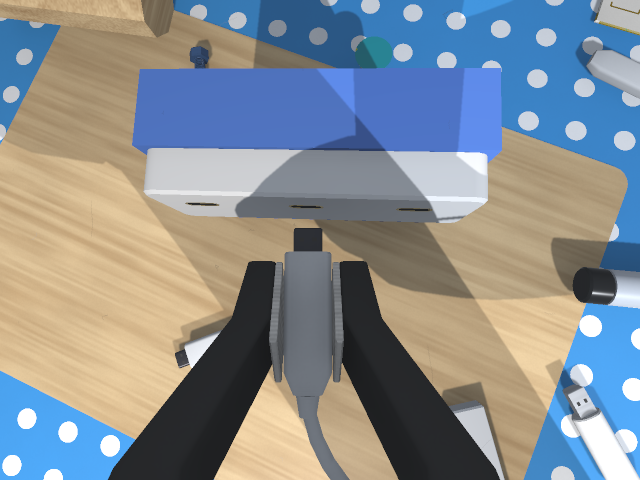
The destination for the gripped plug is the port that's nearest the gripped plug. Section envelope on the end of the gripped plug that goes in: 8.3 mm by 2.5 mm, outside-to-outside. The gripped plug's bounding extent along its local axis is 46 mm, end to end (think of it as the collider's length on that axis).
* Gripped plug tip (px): (308, 228)
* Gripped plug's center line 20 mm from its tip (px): (308, 298)
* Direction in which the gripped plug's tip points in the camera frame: [0.00, -0.99, 0.12]
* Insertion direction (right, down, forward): [0.04, -0.99, 0.13]
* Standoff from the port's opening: 6.6 mm
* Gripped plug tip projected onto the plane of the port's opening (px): (309, 205)
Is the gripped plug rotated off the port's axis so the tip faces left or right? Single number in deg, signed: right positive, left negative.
-2
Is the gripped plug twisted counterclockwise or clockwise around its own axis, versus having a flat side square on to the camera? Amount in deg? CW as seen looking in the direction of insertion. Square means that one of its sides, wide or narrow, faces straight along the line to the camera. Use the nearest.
1 degree counterclockwise
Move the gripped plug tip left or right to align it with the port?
Left
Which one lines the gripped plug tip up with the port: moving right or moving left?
Left
